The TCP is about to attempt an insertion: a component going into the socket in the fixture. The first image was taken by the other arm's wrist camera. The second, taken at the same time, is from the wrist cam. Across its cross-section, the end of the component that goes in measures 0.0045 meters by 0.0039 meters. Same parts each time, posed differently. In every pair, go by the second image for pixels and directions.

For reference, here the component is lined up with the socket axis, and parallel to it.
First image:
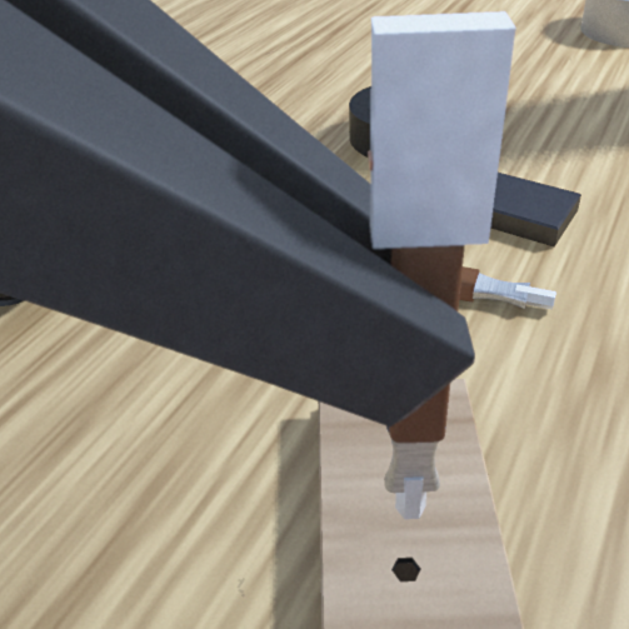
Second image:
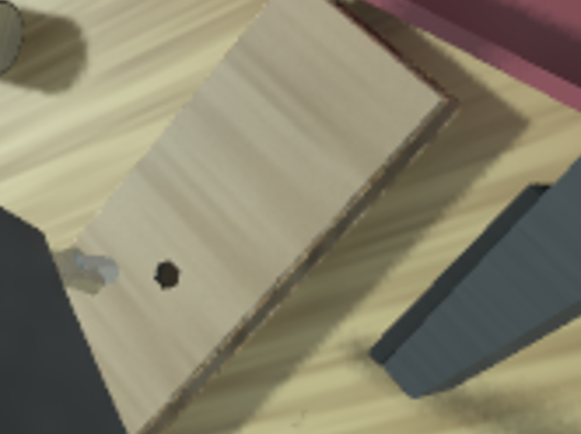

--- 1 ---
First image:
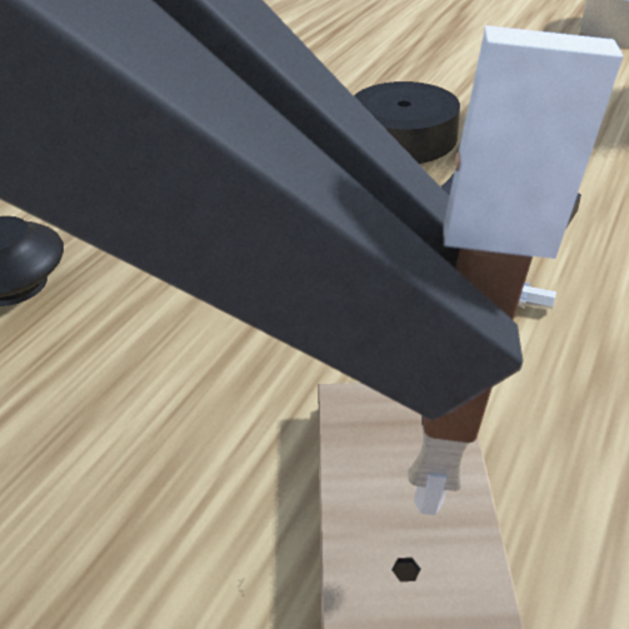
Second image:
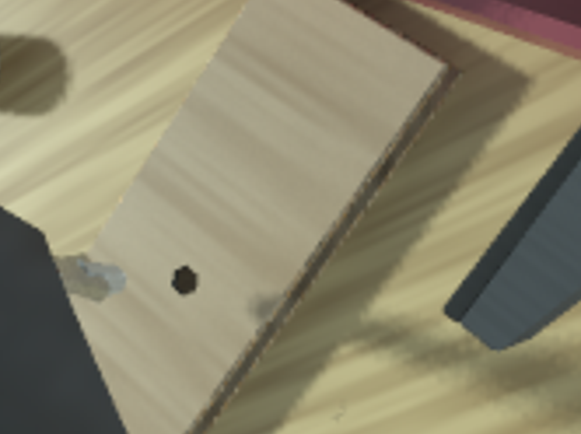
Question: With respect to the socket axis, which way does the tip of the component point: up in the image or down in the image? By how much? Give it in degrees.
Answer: Down, 4°
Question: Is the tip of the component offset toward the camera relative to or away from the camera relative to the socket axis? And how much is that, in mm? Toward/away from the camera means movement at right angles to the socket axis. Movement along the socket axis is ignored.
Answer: Away, 3.7 mm
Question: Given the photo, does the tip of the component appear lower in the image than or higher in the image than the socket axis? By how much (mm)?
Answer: Higher, 0.2 mm
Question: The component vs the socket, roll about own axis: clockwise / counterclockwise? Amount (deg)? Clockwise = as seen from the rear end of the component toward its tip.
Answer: Clockwise, 7°
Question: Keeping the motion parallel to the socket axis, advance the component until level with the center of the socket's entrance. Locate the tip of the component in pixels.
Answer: [163, 279]

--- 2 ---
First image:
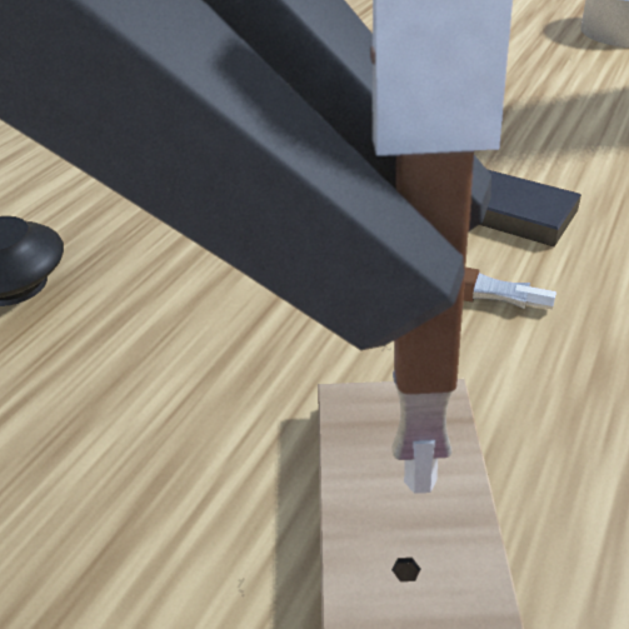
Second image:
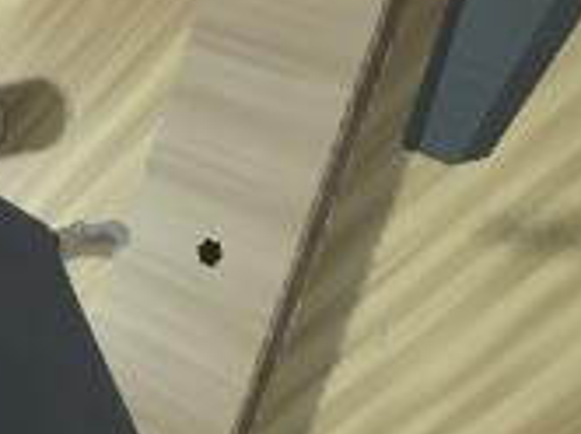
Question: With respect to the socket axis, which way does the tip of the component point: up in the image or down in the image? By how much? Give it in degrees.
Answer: Up, 5°
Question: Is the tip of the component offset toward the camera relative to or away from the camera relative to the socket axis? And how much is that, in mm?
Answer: Toward, 0.5 mm
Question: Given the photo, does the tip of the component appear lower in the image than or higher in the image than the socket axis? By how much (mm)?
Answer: Higher, 2.8 mm
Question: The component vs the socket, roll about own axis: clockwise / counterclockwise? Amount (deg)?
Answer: Counterclockwise, 1°
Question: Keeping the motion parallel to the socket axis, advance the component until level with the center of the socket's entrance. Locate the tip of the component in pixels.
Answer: [211, 235]

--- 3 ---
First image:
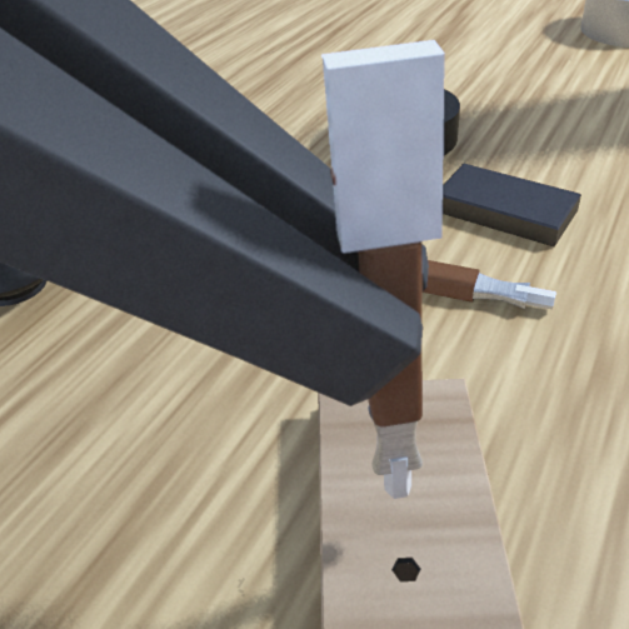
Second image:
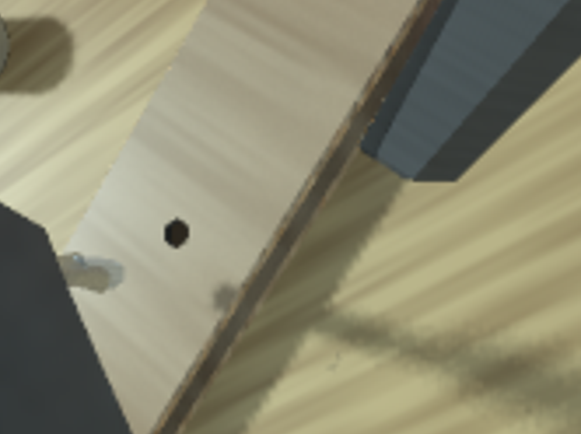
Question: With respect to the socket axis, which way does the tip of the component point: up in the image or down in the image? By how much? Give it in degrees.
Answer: Up, 2°
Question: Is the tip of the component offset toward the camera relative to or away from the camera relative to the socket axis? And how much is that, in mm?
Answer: Away, 2.6 mm
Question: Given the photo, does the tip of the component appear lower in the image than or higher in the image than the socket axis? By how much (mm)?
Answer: Lower, 7.6 mm
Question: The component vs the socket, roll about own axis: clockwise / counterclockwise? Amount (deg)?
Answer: Counterclockwise, 7°
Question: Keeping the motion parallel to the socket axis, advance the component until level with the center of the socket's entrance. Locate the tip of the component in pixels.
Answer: [154, 280]

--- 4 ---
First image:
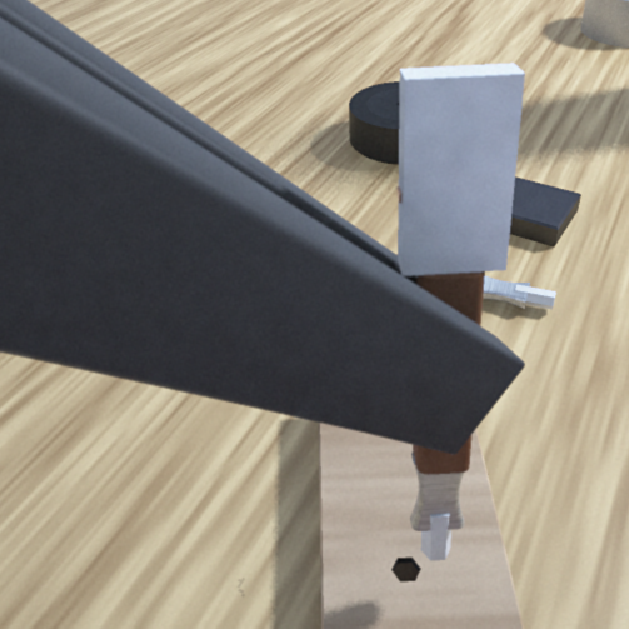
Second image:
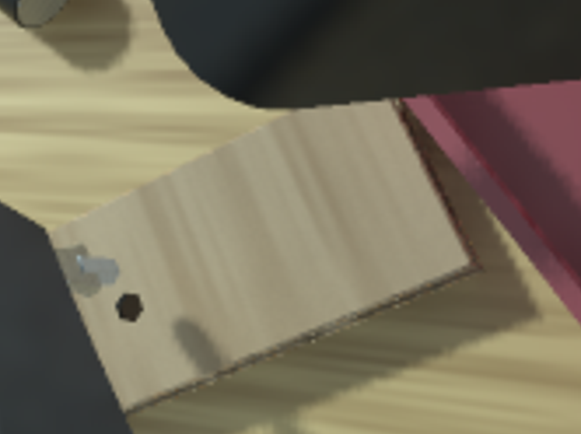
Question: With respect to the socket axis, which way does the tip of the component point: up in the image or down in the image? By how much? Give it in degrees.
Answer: Up, 5°
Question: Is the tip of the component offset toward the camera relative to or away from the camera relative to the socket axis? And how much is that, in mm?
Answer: Toward, 0.2 mm
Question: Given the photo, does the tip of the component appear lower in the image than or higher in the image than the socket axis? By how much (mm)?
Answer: Higher, 4.7 mm
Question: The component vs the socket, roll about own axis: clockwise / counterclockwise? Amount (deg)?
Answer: Counterclockwise, 2°
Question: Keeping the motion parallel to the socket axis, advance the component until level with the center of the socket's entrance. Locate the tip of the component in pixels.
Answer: [135, 277]
